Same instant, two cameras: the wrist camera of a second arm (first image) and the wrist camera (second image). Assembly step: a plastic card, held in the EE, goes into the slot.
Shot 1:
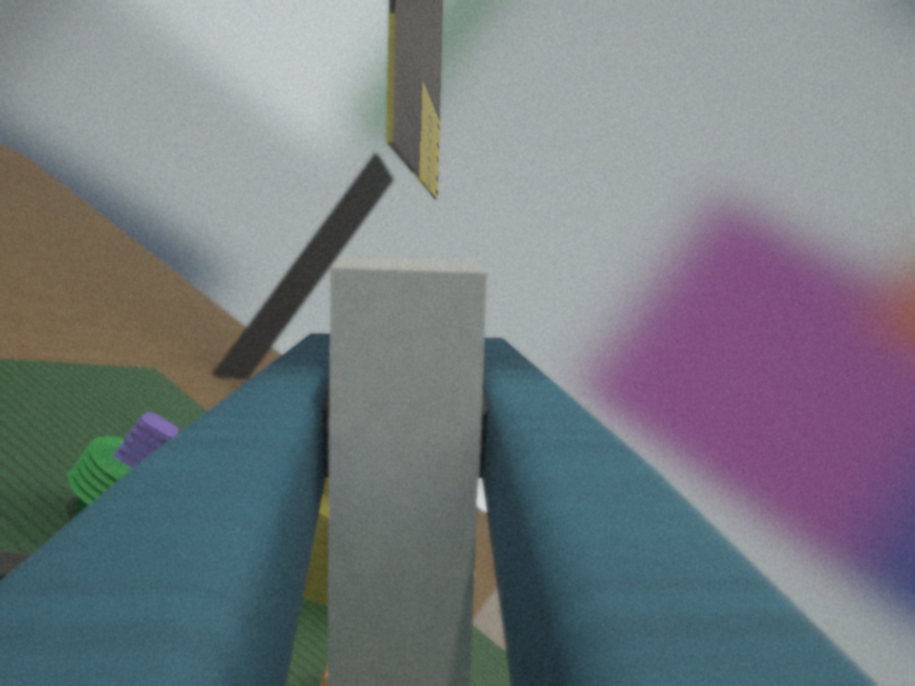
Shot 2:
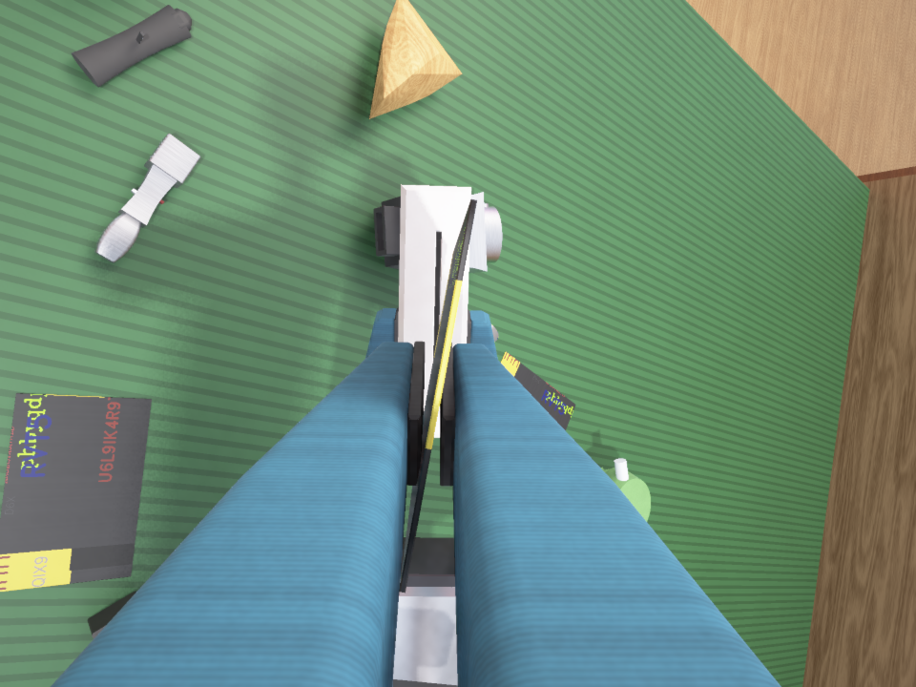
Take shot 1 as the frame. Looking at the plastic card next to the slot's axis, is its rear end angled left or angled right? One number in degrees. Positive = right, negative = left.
-0.1
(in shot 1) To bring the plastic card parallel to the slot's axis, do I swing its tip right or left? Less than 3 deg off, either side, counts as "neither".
neither
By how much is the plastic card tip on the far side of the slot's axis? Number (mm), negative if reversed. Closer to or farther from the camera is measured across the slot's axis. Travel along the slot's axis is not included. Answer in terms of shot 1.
-6
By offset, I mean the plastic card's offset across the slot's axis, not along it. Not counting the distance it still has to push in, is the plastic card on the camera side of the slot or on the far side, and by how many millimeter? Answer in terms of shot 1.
On the camera side, 6 mm.
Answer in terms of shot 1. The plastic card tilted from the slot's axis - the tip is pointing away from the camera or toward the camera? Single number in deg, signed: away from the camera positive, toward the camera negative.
-2.1
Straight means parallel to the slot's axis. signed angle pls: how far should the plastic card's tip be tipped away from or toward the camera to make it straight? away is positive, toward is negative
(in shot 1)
+2.1°
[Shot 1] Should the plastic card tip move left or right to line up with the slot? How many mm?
0 mm
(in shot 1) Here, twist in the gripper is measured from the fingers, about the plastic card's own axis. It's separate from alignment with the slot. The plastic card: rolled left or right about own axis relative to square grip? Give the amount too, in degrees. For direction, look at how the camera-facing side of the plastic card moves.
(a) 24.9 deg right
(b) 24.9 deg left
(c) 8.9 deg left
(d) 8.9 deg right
c
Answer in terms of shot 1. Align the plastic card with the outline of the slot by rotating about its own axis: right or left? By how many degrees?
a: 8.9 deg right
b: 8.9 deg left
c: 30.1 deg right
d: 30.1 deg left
a
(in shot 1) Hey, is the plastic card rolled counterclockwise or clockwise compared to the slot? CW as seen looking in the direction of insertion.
Clockwise
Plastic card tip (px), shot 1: [418, 179]
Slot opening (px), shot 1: [416, 257]
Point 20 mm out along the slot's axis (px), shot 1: [418, 146]
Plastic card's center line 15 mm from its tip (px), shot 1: [420, 89]
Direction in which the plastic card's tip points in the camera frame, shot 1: [-0.03, 0.99, 0.10]
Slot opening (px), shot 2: [436, 325]
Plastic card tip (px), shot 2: [436, 351]
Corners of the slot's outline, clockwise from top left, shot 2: [436, 233], [441, 233], [437, 414], [431, 414]
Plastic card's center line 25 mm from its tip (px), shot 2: [436, 359]
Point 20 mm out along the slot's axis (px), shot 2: [436, 330]
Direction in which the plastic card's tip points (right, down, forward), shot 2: [-0.04, -0.06, 1.00]
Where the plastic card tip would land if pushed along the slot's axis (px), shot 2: [436, 346]
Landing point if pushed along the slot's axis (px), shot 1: [416, 257]
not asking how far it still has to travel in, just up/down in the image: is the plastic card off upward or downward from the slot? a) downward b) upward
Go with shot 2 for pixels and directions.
a
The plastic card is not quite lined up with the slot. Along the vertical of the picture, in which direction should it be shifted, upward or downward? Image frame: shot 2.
Upward
